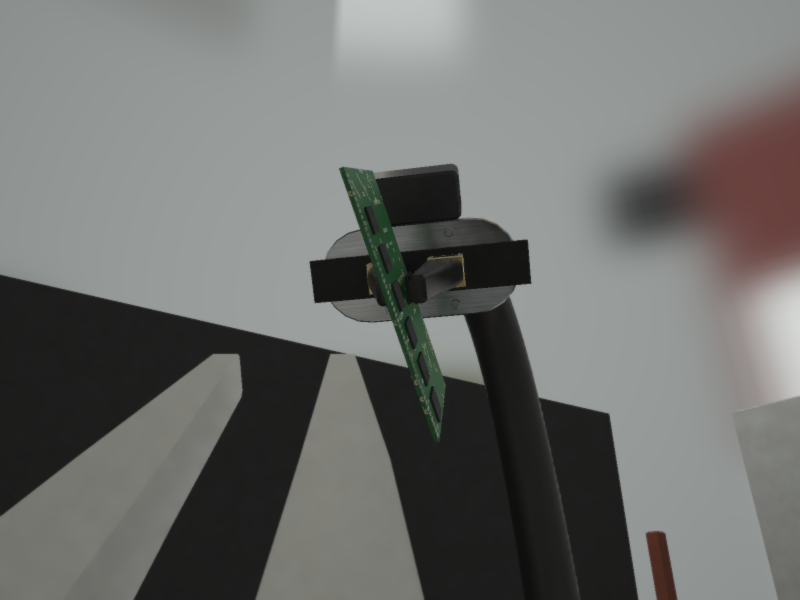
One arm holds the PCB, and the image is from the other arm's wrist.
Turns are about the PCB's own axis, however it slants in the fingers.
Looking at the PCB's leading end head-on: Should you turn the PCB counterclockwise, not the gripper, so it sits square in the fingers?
no
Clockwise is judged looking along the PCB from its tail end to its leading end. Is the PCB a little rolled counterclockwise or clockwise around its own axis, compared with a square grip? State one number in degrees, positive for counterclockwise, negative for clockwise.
-13
